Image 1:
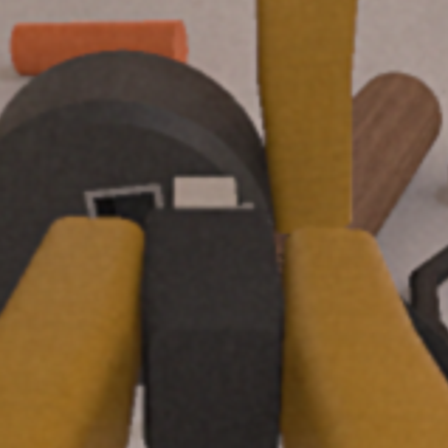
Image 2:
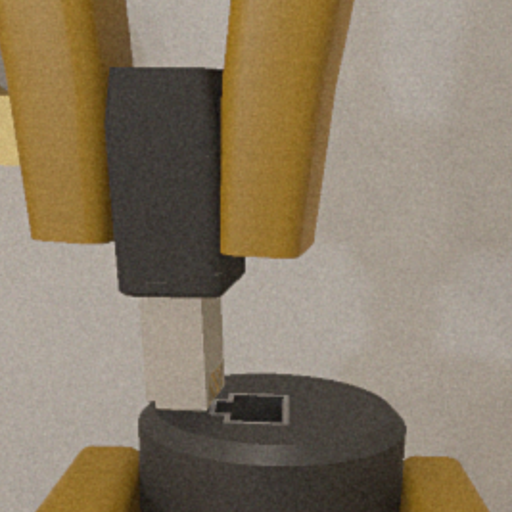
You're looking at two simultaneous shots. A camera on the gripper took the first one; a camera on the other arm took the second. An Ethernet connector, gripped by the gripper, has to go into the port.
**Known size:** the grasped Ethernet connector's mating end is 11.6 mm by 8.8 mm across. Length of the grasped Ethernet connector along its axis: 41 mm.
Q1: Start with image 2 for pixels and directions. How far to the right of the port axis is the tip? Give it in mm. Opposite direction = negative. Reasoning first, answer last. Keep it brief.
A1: Tip at (192, 397), port at (257, 408)
Gap along the axis ≈ 1.7 mm
Pushed straight in, it lands at (192, 410)
Its miss has a component of 65.5 px to the left
Scale that way ≈ 7.44 px/mm
Offset = 65.5 / 7.44 = 8.8 mm
So: -8.8
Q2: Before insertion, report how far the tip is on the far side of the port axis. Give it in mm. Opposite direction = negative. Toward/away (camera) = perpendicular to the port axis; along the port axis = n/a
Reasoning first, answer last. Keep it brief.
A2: Image 2: tip at (192, 397), port at (257, 408)
Image 1: tip at (204, 224), port at (131, 241)
Let g be the gap along the axis, d the offset away from image 2's camera, and s the offset to the right in image 2
s ≈ -8.8 mm
In image 2 it looks 1.2 mm out along the axis: 0.95 g + 0.3 d + 0.01 s = 1.2
In image 1 it looks -3.3 mm out along the axis: 0.42 g + 0.84 d + 0.33 s = -3.3
Solving: g = 1.8 mm, d = -1.4 mm
So: -1.4
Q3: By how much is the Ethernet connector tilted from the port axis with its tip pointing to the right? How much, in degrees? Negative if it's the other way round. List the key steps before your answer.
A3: Tip at (192, 397)
30 mm back along its center line: (178, 162)
If it were straight, that would be at (190, 162)
The difference has a component of 12.4 px to the left
At about 8.3 px/mm, that's 12.4 / 8.3 = 1.5 mm
Its rear end leans asin(1.5 / 30) = 3° that way, so its tip points to the right
So: 3
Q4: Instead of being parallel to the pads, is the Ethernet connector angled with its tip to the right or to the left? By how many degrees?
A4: right, 3°
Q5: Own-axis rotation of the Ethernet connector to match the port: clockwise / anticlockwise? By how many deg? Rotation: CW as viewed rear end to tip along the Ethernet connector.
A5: anticlockwise, 8°
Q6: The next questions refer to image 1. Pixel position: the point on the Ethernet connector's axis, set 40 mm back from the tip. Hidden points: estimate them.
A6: (214, 403)
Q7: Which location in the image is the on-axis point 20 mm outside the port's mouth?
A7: (117, 322)
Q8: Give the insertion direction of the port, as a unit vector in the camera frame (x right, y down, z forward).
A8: [-0.07, -0.43, 0.90]
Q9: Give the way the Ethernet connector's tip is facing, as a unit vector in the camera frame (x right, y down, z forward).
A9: [-0.12, -0.43, 0.90]
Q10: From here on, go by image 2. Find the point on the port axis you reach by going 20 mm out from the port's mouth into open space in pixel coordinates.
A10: (260, 260)
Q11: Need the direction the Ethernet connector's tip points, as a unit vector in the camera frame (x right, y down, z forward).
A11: [-0.01, 0.93, 0.37]
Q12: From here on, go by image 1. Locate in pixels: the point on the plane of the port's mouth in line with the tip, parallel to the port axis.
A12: (204, 218)
